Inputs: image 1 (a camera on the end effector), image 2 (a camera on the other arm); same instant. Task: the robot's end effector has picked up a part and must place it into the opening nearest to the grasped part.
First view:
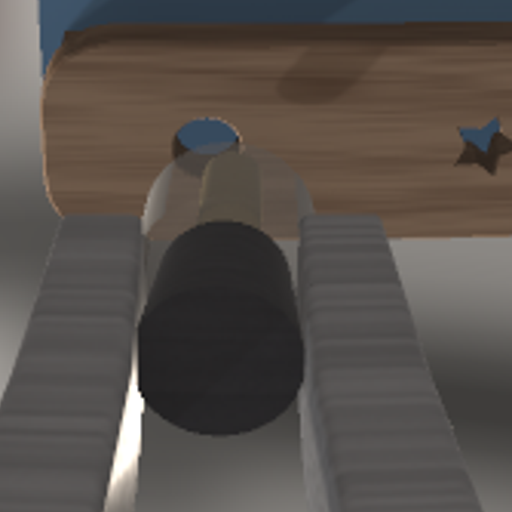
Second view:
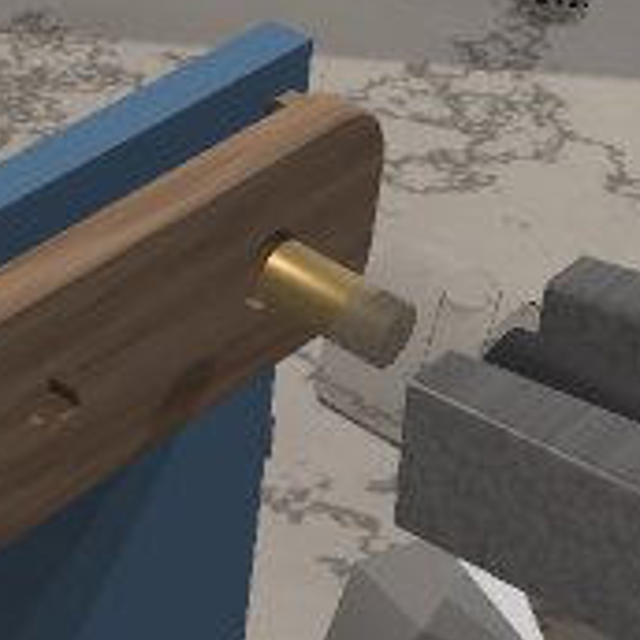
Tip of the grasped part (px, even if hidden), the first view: (232, 178)
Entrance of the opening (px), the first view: (207, 148)
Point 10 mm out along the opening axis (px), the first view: (206, 195)
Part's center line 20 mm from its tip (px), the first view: (226, 260)
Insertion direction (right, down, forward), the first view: [0.02, -0.36, 0.93]
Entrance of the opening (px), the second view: (270, 268)
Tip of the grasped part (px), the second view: (276, 270)
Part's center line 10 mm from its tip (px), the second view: (361, 318)
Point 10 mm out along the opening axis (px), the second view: (353, 307)
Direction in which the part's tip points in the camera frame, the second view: [-0.77, -0.53, 0.37]
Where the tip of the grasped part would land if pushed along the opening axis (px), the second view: (254, 260)
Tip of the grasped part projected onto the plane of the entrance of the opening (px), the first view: (232, 165)
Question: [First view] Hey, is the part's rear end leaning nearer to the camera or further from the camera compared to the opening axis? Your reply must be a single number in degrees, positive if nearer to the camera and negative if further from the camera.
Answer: 7
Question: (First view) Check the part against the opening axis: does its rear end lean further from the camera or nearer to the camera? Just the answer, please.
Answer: Nearer
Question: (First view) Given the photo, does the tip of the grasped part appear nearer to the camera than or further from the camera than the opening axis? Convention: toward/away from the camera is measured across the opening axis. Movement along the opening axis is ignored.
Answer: Further
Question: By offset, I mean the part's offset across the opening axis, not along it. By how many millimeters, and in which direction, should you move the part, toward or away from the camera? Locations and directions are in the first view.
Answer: 2.2 mm toward the camera
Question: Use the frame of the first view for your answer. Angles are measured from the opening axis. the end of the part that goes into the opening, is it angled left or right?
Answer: right
